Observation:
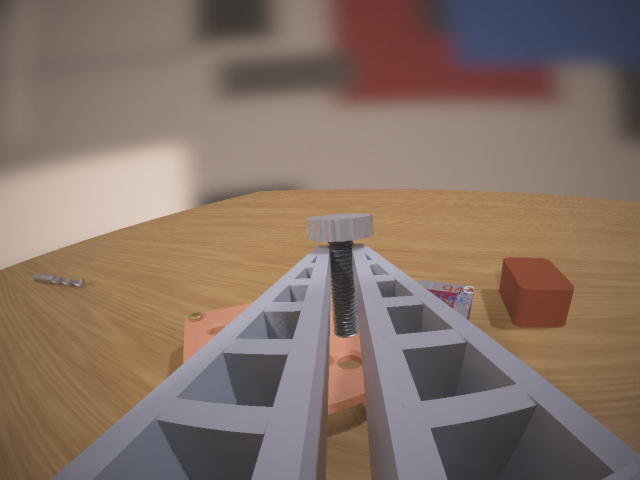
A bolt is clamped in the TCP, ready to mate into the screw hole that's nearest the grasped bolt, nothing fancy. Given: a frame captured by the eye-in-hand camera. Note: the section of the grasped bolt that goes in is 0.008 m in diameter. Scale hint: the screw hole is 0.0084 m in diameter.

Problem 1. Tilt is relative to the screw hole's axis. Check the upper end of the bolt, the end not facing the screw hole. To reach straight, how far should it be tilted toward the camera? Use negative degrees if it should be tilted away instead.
6°
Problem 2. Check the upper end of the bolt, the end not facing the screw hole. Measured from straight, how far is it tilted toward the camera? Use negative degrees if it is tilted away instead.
-6°
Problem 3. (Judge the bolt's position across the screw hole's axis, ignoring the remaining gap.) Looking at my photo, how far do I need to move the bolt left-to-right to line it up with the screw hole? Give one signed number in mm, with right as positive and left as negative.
+1.0 mm
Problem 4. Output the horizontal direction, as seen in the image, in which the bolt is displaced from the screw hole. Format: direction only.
left
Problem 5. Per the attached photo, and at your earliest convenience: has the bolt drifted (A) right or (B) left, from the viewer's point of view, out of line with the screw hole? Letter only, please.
B
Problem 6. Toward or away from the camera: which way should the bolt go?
Away from the camera
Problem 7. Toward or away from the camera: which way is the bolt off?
Toward the camera
